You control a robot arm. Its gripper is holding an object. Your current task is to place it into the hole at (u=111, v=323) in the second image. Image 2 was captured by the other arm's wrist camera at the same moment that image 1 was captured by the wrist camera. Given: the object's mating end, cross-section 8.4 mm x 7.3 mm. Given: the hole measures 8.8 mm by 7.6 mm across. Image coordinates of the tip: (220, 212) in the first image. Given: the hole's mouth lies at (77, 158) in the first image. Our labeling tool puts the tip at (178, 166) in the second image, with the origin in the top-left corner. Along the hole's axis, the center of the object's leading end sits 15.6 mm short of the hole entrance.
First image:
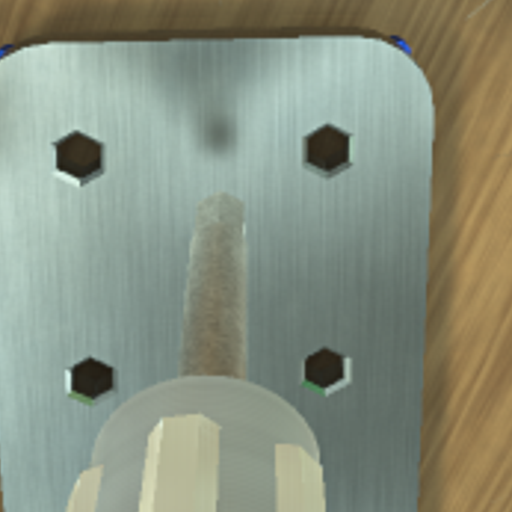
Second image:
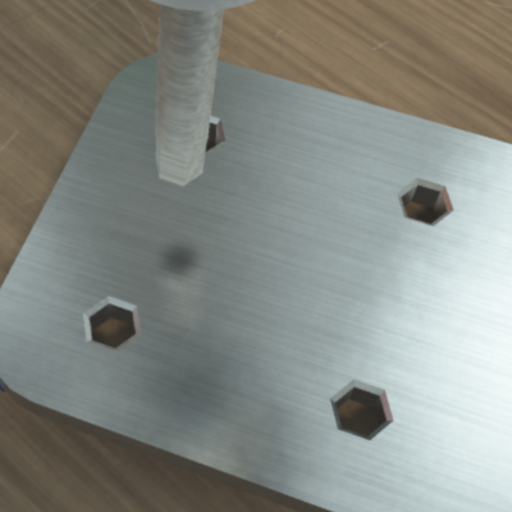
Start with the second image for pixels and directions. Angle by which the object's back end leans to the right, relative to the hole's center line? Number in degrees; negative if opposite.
2.3
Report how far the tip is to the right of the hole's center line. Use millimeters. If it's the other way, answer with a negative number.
13.1
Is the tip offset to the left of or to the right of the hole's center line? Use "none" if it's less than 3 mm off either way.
Right
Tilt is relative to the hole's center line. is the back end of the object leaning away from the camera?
no
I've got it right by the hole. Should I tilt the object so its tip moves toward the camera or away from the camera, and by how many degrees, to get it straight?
Tip toward the camera, 4.0°
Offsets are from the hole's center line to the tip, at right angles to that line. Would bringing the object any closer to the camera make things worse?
No
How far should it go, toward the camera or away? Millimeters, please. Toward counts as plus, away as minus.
+20.8 mm
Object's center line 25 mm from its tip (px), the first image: (215, 309)
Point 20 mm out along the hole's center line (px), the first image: (60, 212)
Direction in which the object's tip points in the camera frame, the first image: [-0.02, -0.32, 0.95]
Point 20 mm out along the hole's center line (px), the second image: (103, 266)
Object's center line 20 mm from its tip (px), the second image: (184, 95)
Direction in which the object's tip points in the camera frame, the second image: [-0.04, 0.41, 0.91]
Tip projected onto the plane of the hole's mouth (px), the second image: (179, 216)
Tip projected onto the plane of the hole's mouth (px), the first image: (219, 171)
